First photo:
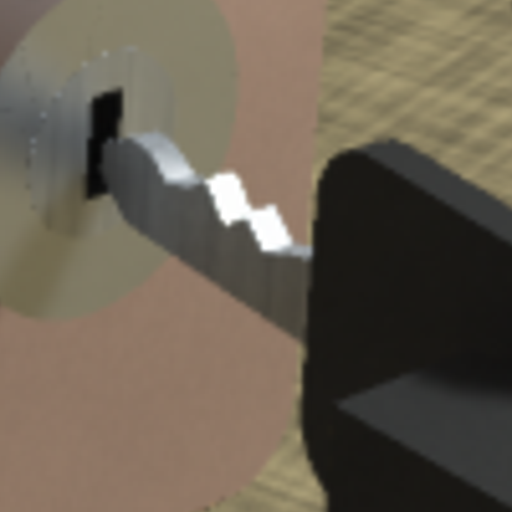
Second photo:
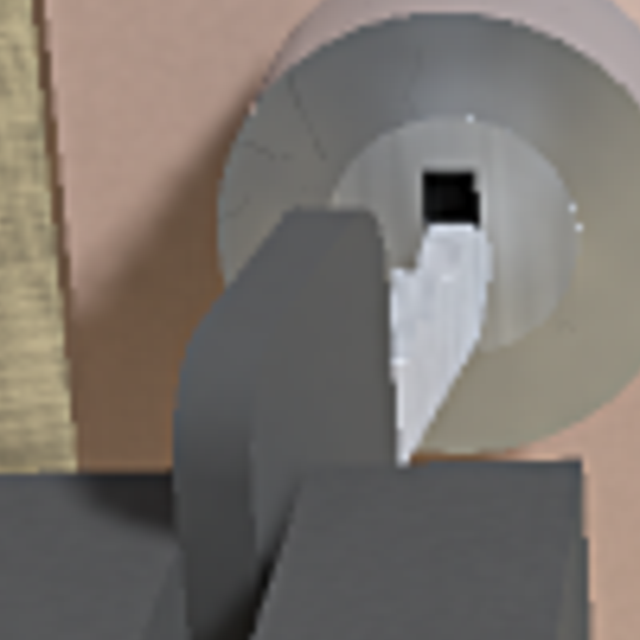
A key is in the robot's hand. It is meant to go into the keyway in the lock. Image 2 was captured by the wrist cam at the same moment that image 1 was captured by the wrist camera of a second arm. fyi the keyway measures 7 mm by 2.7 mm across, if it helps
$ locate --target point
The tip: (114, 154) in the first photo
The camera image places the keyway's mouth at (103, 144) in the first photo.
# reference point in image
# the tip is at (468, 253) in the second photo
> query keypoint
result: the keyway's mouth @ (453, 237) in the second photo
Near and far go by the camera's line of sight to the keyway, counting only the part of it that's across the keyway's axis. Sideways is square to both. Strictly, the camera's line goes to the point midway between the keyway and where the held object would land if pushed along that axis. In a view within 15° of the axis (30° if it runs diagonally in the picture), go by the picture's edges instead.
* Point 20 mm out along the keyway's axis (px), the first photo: (328, 268)
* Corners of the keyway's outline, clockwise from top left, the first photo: (90, 97), (123, 86), (115, 190), (83, 201)
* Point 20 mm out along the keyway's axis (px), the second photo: (410, 393)
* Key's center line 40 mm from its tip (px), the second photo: (253, 600)
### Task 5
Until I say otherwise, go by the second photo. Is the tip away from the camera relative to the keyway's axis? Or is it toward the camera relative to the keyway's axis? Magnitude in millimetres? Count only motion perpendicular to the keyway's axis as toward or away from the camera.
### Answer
Away, 1 mm
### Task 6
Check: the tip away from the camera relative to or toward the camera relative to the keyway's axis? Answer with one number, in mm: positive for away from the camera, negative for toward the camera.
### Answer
1
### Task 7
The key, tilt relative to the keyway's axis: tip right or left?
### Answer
Right
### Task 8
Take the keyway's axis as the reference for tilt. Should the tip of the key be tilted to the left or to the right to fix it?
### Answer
The tip should be tilted to the left.
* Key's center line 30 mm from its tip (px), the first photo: (415, 355)
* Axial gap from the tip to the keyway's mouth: 0 mm
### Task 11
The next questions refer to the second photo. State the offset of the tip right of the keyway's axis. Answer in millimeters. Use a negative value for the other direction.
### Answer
1
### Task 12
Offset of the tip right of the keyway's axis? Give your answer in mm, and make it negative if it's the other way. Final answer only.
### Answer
1
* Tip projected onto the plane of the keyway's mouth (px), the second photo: (469, 251)
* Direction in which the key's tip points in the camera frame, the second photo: [0.10, -0.32, 0.94]
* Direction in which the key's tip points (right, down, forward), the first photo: [-0.59, -0.20, 0.78]
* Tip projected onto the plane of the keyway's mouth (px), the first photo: (111, 152)
